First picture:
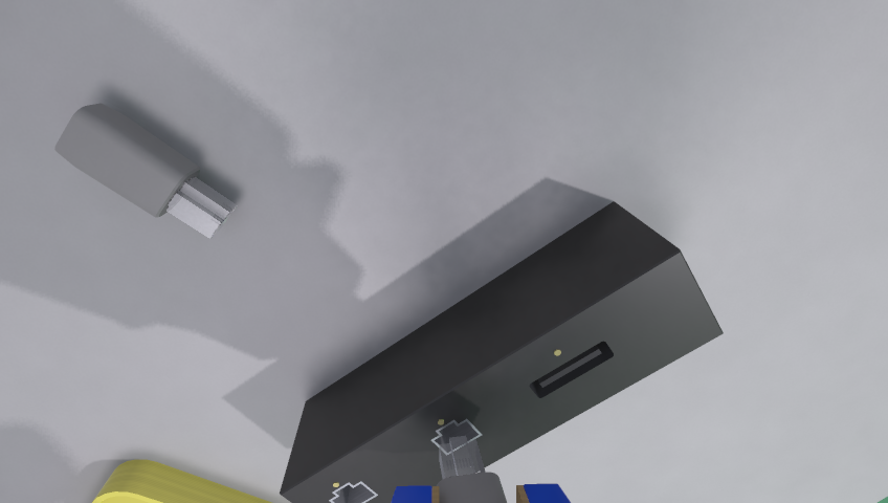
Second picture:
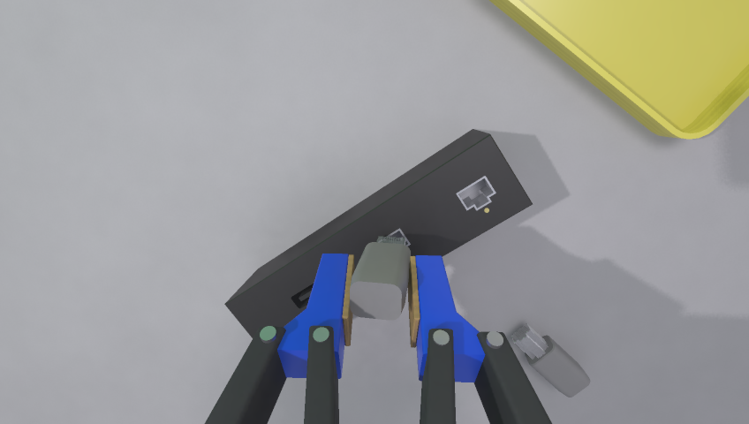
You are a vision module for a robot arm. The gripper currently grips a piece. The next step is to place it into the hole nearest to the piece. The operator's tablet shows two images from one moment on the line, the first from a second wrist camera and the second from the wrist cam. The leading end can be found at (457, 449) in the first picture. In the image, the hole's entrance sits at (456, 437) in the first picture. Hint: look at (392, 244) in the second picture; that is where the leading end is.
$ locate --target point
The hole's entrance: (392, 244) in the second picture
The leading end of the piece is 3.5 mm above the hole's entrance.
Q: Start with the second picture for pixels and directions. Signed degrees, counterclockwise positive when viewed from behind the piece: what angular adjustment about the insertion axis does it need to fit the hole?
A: +35
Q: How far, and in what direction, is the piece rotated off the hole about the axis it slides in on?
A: 35 degrees clockwise
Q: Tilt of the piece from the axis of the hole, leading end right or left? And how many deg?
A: Right, 4°
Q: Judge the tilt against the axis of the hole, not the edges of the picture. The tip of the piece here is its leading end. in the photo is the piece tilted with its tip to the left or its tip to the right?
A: right
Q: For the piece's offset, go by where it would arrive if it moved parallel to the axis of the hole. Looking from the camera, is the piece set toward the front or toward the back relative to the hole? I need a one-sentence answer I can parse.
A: It is set toward the front.
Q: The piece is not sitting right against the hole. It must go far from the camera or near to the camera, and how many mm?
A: Far from the camera, by 1.4 mm.
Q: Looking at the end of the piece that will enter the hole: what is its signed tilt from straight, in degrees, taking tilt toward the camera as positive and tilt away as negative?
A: 3°
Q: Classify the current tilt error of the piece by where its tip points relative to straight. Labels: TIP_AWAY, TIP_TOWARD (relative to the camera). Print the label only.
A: TIP_TOWARD
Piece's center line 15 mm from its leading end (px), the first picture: (467, 492)
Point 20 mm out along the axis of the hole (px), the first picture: (464, 496)
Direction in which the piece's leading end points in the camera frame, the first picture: [-0.15, -0.35, 0.92]
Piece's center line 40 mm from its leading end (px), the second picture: (377, 292)
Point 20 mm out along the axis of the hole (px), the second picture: (389, 262)
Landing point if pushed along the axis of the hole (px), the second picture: (392, 241)
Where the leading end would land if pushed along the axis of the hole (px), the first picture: (456, 440)
